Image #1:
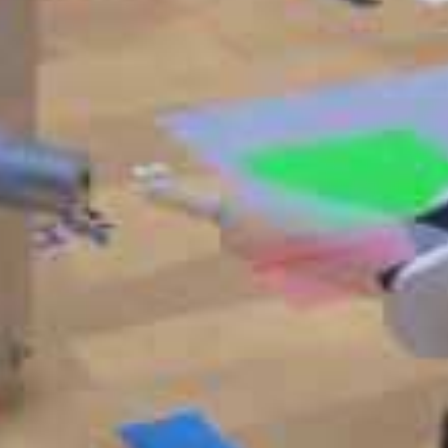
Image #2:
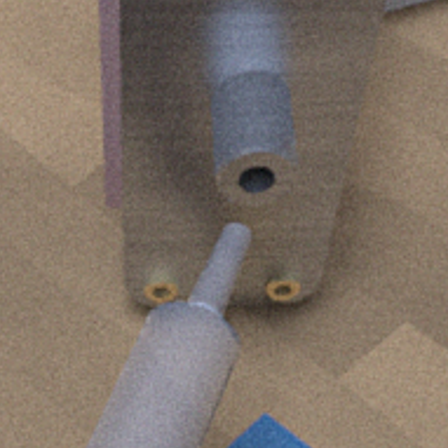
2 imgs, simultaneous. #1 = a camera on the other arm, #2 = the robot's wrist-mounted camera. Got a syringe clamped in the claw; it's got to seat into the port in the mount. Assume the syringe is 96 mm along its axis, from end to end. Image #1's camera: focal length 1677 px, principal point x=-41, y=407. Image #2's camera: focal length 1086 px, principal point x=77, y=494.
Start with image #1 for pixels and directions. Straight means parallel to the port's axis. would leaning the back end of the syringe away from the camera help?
yes
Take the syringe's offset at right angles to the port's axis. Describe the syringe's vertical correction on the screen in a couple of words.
Move it down
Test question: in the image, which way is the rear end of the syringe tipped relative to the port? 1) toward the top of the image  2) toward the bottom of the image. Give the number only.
2
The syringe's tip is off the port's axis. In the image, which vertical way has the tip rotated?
Up
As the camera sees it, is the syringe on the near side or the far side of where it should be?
the near side
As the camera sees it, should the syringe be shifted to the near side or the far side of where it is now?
the far side
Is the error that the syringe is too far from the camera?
No
